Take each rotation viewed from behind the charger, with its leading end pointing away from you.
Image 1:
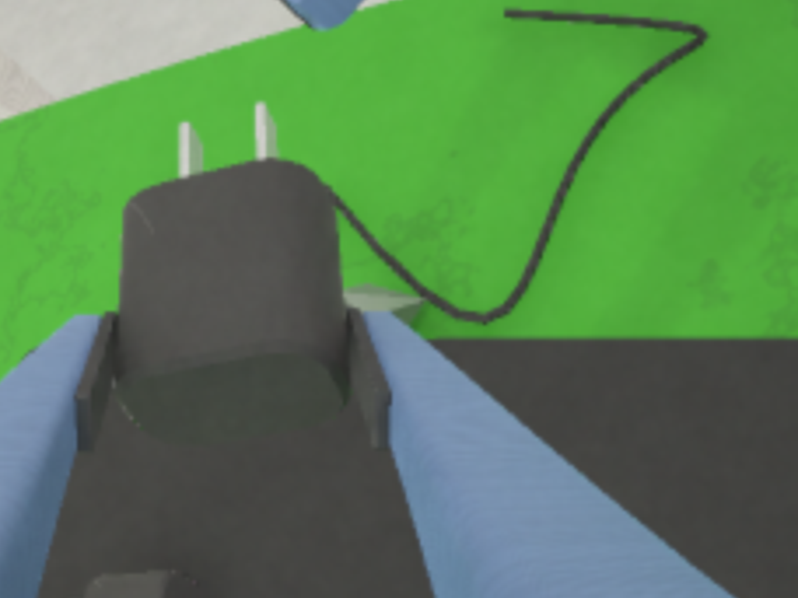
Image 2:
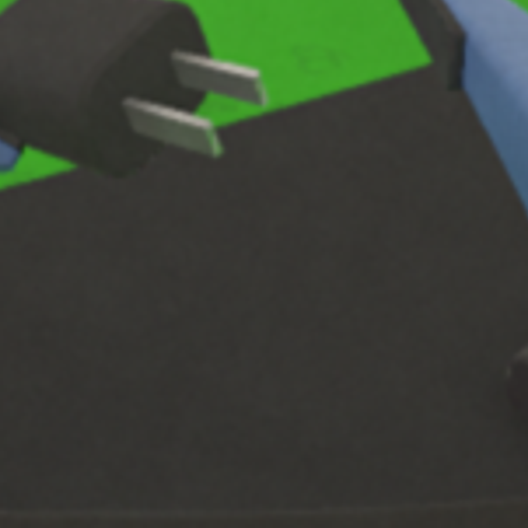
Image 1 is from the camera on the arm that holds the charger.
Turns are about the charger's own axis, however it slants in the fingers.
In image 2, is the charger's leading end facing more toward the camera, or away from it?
toward
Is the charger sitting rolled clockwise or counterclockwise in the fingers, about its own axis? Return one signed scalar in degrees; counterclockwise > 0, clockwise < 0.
19
